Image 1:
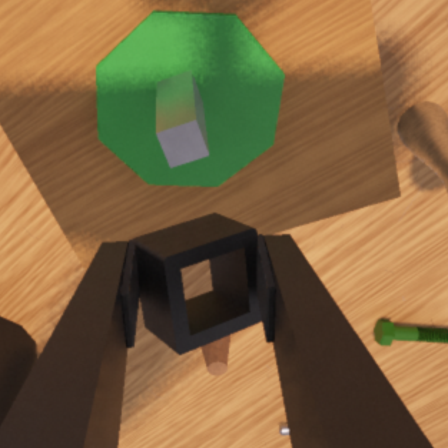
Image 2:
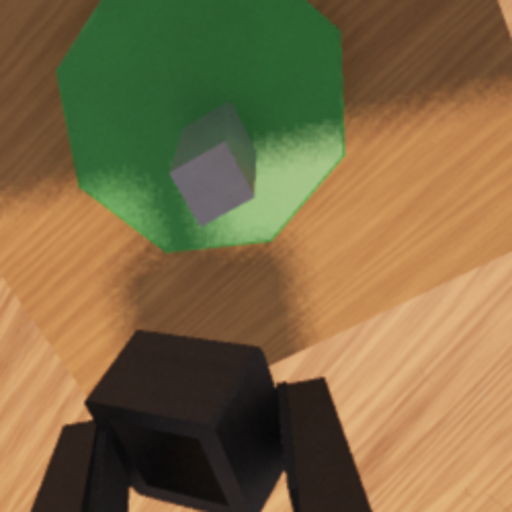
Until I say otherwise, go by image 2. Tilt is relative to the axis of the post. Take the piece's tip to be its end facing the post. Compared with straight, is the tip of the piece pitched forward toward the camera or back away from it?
The tip is pitched forward toward the camera.
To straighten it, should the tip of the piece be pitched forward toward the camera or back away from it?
The tip should be pitched back away from the camera.
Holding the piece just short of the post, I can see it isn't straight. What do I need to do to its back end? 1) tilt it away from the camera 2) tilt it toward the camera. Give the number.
2
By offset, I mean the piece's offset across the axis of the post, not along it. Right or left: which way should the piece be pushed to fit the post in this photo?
It should be pushed to the left.
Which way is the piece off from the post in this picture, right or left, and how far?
Right, 4.5 mm
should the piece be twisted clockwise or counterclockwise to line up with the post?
counterclockwise
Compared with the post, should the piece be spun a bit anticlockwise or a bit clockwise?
anticlockwise
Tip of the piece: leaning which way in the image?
Right
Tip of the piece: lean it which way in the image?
Left
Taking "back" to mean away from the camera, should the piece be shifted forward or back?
forward
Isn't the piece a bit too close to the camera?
No
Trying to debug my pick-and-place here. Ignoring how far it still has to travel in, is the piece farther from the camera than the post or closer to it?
Farther
